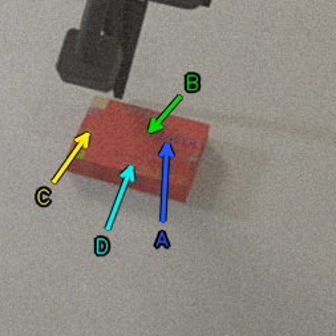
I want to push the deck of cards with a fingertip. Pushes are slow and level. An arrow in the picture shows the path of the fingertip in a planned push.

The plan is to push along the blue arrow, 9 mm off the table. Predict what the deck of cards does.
It slides, and turns counterclockwise by about 30° (seen from above).

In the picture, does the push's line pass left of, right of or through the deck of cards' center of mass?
Right of it

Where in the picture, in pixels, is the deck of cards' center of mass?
(138, 147)

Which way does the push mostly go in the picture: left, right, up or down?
up

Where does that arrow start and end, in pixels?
From (163, 220) to (166, 144)
